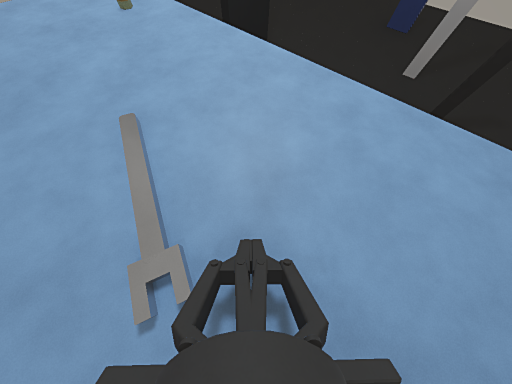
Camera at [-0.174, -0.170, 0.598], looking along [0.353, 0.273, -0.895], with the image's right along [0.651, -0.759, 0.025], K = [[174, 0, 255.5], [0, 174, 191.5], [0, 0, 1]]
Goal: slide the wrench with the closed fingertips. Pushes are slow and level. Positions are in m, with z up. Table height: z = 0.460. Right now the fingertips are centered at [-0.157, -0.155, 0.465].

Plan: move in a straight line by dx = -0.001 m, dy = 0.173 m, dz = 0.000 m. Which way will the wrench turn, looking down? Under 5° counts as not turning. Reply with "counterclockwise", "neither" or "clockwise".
counterclockwise

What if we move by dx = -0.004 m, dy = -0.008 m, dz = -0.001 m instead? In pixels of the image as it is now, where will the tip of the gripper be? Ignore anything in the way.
[256, 257]

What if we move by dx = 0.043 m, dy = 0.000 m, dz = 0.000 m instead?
[285, 205]

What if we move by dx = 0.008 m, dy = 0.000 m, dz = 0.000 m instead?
[257, 237]

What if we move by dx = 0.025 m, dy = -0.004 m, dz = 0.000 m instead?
[275, 223]
